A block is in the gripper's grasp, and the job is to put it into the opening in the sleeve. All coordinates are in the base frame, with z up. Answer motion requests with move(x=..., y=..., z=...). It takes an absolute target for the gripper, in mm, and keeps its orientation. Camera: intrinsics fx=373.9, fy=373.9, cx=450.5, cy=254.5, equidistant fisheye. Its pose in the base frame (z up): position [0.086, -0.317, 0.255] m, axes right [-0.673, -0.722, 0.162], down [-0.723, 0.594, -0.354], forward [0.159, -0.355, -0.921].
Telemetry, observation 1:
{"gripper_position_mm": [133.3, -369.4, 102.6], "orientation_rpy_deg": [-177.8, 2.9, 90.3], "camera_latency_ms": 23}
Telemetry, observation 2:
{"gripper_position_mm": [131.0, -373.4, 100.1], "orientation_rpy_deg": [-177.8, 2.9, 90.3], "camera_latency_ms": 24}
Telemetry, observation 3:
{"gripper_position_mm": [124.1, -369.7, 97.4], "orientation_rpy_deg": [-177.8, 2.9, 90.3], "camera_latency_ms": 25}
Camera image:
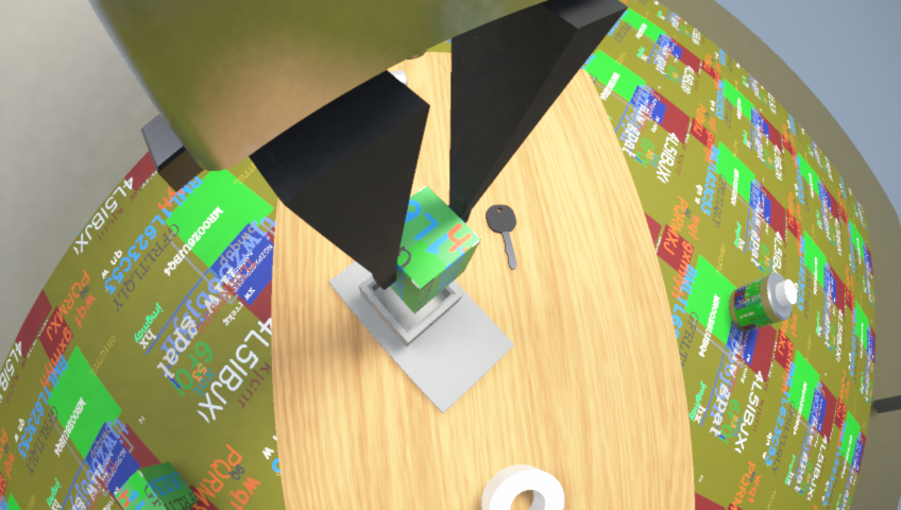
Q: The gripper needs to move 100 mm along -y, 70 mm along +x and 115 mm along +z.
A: move(x=194.1, y=-469.7, z=212.4)
